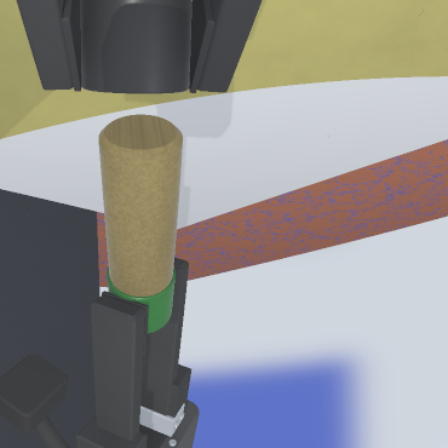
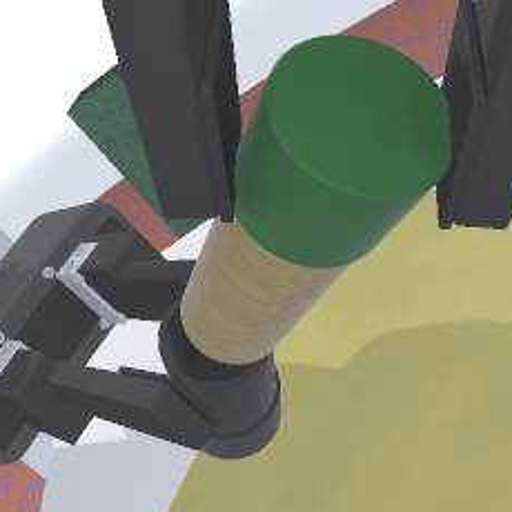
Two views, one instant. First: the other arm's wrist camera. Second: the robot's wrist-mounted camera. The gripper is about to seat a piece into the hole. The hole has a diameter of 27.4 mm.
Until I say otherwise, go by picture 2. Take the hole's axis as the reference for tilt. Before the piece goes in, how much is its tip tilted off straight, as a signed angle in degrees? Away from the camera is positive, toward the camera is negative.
+10.2°
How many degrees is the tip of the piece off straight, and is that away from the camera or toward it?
10.2°, away from the camera
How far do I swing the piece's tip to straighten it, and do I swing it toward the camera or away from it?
10.2°, toward the camera
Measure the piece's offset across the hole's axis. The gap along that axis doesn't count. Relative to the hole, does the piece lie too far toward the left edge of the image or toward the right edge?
It lies too far toward the right edge.
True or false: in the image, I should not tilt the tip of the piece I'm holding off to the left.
True
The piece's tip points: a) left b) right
a
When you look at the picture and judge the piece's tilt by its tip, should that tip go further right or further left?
The tip should go further right.
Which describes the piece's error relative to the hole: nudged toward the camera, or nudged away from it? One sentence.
It's nudged toward the camera.
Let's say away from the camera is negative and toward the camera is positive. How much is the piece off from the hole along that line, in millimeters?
+2 mm
